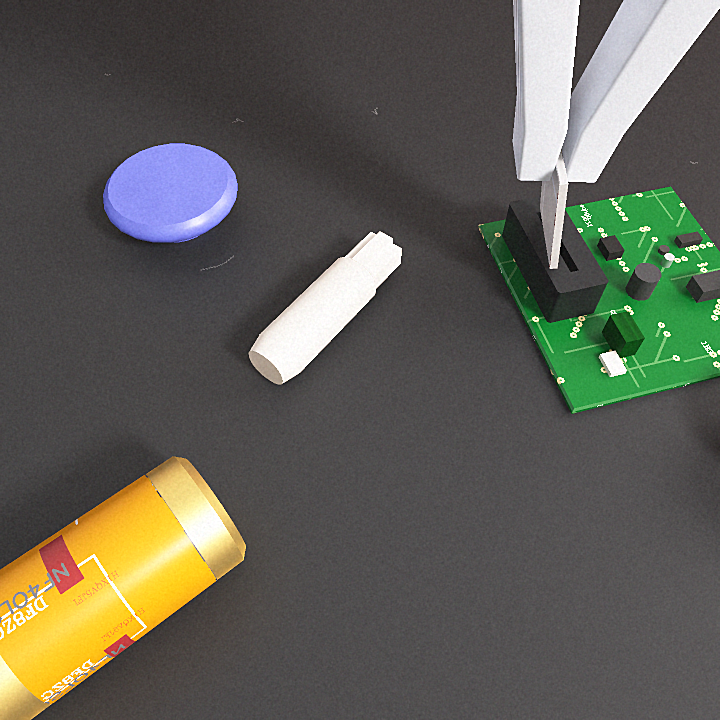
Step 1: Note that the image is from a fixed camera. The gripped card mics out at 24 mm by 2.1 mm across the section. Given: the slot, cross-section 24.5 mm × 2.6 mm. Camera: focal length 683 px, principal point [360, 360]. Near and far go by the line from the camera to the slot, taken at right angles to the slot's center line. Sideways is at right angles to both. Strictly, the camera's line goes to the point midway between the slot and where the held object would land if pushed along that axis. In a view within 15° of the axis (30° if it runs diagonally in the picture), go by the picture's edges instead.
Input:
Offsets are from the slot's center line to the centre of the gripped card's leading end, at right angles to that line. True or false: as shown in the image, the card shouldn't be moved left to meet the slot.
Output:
True

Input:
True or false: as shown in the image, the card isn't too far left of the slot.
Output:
False

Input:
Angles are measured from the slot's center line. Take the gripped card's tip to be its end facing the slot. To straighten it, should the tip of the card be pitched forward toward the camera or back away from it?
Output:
The tip should be pitched forward toward the camera.

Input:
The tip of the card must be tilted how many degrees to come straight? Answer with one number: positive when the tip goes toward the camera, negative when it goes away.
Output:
+4°

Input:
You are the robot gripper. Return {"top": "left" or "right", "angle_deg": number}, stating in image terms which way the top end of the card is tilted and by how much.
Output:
{"top": "left", "angle_deg": 8}

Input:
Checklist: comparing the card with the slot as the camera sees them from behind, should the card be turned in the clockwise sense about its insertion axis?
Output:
No

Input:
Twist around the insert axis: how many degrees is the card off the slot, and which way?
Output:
17°, clockwise

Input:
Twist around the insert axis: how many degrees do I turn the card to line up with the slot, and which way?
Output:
17°, counterclockwise

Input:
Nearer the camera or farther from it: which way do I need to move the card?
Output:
Farther from it.

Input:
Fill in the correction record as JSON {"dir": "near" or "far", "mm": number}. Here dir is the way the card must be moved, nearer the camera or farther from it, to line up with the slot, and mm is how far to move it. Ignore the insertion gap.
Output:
{"dir": "far", "mm": 1.8}
